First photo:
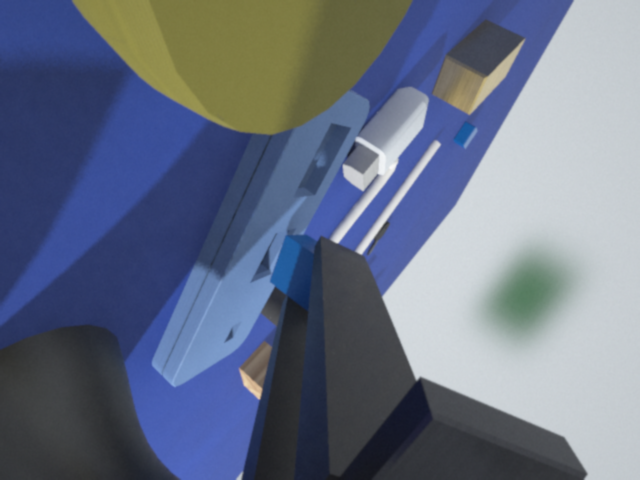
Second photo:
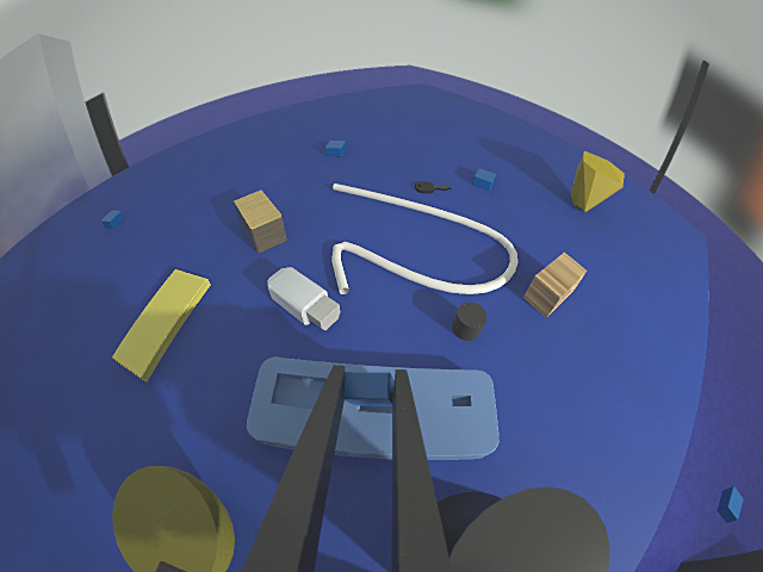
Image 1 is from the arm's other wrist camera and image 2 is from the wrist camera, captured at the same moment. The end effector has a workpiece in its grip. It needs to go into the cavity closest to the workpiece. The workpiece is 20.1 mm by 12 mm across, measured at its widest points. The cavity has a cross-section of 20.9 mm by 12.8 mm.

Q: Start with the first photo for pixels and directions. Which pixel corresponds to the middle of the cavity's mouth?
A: (273, 255)
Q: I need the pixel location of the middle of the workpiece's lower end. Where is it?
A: (286, 256)
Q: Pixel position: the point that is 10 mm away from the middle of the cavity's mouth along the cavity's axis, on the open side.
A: (292, 270)
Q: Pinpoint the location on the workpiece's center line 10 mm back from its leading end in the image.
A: (304, 269)
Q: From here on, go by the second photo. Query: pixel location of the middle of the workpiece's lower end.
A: (375, 394)
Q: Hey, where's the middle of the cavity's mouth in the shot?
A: (381, 398)
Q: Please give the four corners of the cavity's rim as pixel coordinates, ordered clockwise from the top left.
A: (361, 385), (401, 388), (401, 411), (359, 408)
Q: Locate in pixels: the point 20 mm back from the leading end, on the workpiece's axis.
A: (367, 387)
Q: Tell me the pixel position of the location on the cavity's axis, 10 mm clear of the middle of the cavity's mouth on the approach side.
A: (381, 391)
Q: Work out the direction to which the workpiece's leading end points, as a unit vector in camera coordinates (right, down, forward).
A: [0.13, 0.46, 0.88]
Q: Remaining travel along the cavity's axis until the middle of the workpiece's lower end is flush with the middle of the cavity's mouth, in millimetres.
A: 5.3 mm
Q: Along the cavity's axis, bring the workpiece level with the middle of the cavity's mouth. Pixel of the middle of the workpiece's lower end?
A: (375, 398)
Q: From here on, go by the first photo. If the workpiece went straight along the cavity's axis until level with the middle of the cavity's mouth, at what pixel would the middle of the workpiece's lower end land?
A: (276, 249)
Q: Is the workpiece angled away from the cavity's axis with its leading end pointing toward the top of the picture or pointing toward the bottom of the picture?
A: down
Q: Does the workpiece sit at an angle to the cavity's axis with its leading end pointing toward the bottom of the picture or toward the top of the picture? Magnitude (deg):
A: down, 2°
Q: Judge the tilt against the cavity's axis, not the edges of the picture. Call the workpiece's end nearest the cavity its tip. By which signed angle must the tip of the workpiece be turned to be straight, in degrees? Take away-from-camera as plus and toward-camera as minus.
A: -16°
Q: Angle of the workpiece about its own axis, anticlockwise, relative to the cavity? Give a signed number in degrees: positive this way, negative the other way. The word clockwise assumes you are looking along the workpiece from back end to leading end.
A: 0
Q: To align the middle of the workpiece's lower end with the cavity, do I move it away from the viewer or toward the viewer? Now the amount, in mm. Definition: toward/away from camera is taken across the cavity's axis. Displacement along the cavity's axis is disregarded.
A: away, 1.4 mm
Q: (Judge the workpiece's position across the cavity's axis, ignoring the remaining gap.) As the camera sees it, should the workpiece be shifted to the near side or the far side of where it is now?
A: the far side
